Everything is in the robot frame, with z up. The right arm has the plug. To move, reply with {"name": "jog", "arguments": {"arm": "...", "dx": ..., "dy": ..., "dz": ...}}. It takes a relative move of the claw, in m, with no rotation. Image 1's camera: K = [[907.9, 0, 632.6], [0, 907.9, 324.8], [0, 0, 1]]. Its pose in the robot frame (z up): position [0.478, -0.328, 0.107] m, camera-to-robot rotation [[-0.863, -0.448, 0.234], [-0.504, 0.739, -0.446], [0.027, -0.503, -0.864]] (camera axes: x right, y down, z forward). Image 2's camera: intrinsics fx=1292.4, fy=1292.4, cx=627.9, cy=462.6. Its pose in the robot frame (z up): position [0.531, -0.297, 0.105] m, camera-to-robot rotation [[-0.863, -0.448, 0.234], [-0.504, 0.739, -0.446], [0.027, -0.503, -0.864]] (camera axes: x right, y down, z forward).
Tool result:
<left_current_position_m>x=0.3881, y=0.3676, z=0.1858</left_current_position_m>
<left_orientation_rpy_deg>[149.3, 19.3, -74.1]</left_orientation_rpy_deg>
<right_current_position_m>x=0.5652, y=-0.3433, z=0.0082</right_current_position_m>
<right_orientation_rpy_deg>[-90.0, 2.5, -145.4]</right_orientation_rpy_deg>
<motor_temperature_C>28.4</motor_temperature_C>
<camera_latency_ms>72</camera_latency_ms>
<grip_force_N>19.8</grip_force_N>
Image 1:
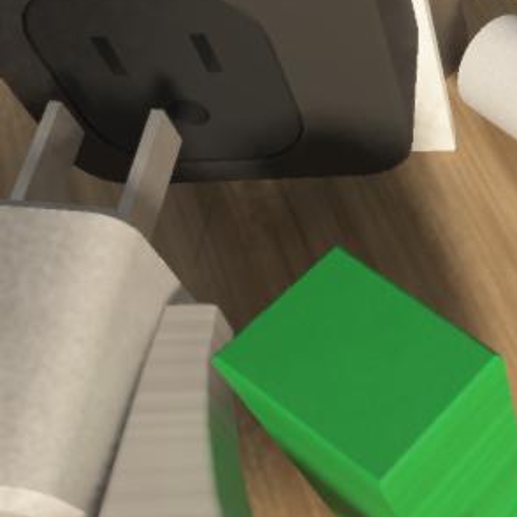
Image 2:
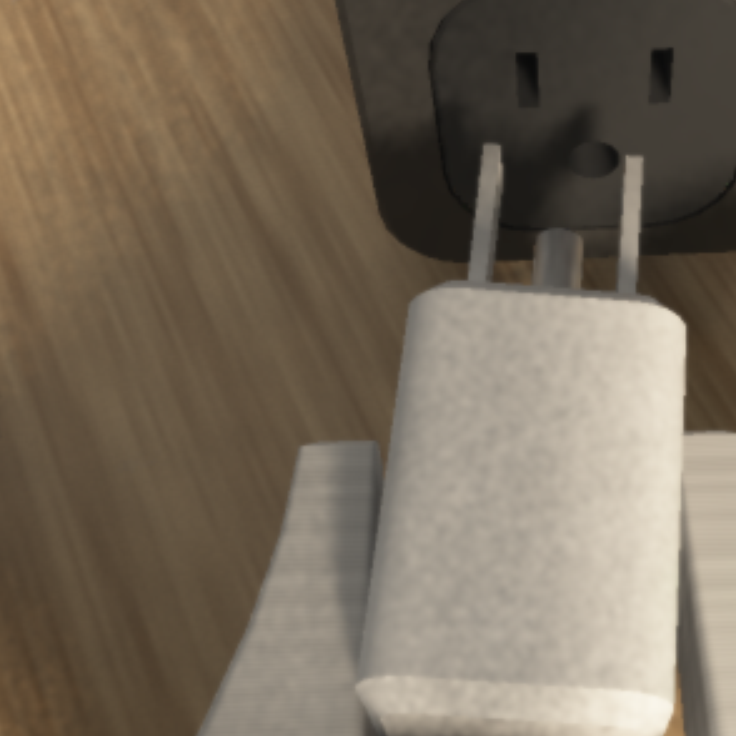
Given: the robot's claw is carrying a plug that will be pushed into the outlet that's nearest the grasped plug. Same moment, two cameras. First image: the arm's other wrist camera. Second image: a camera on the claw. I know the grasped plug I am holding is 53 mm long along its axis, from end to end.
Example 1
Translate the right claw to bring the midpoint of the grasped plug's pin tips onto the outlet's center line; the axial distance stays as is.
{"name": "jog", "arguments": {"arm": "right", "dx": -0.0031, "dy": -0.0021, "dz": 0.0009}}
